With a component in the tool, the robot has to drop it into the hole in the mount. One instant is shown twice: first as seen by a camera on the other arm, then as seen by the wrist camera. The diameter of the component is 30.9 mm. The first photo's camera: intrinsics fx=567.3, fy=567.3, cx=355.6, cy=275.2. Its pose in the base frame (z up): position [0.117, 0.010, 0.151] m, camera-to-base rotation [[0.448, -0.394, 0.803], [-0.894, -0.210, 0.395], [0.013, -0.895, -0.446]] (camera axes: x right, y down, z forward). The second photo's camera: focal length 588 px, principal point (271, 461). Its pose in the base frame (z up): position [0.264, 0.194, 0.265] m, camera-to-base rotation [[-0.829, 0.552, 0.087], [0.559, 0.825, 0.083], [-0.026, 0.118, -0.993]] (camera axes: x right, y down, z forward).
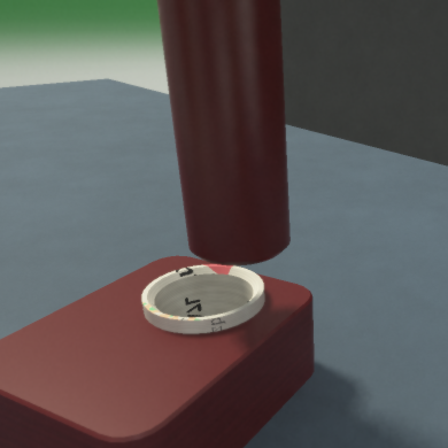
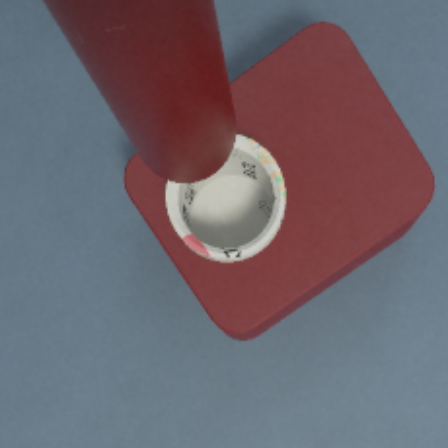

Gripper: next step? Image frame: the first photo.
Move the component 13 mm left and 10 mm farther from the camera. Then slide it straight in.
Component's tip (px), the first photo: (240, 247)
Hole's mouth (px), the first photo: (204, 289)
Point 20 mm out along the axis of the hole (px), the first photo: (197, 234)
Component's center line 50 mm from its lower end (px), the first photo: (226, 78)
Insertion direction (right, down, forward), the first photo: [-0.01, 0.89, 0.45]
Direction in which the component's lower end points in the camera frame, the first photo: [-0.01, 0.89, 0.45]
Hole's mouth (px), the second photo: (225, 196)
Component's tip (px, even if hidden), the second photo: (185, 131)
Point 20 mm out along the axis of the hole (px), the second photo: (218, 174)
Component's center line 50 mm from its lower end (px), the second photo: (145, 29)
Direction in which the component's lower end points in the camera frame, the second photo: [0.03, -0.12, 0.99]
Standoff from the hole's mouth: 18 mm
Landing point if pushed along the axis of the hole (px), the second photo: (195, 156)
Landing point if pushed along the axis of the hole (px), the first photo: (245, 299)
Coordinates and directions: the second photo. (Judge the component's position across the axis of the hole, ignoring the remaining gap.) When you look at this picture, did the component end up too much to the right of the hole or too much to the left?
left
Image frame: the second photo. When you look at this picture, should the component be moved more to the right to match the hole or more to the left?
right
